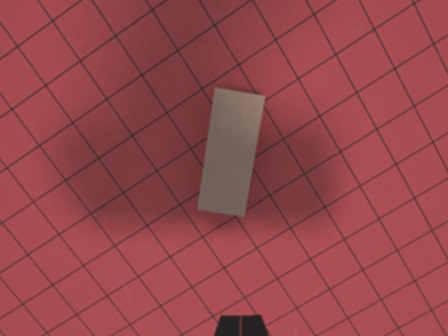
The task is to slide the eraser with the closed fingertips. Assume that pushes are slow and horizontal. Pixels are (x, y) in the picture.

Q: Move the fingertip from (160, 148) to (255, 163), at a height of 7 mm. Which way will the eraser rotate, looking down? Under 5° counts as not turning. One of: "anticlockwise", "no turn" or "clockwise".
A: anticlockwise
